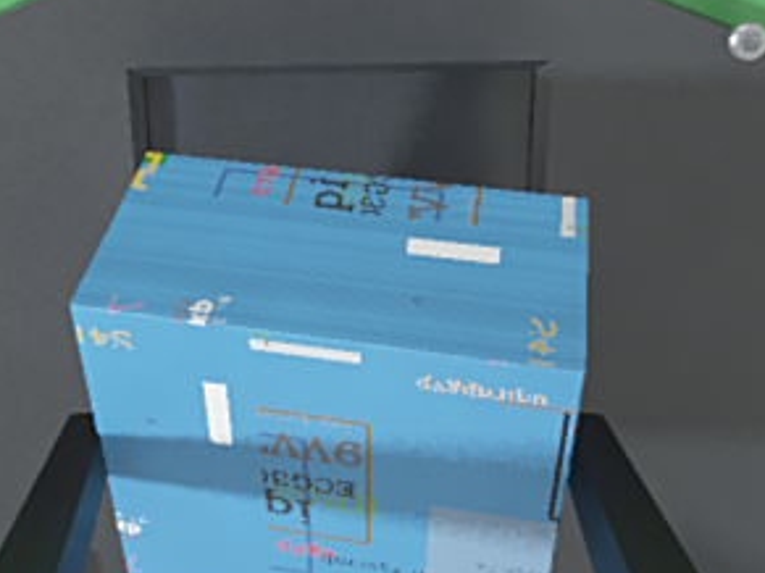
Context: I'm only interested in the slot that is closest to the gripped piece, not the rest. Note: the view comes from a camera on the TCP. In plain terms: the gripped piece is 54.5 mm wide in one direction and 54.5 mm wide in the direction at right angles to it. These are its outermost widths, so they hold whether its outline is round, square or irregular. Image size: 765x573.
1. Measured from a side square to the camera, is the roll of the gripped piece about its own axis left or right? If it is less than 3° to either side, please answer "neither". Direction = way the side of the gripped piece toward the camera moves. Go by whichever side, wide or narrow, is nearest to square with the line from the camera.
left
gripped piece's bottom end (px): (361, 328)
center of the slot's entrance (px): (341, 255)

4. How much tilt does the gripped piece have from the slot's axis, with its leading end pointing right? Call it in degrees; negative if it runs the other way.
13

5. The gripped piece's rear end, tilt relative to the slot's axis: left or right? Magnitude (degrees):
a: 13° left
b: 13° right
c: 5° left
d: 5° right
a
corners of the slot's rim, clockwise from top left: (141, 80), (538, 73), (520, 411), (166, 417)

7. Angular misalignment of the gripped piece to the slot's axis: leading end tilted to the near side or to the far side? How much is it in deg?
near side, 16°

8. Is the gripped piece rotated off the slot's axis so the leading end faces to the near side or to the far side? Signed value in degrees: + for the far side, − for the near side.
-16
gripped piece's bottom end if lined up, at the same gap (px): (345, 326)
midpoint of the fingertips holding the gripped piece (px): (335, 429)
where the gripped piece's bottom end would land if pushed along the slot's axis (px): (355, 257)
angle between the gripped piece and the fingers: 20°
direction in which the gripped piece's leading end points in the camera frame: [0.20, -0.59, 0.78]
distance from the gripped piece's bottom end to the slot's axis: 2.2 mm
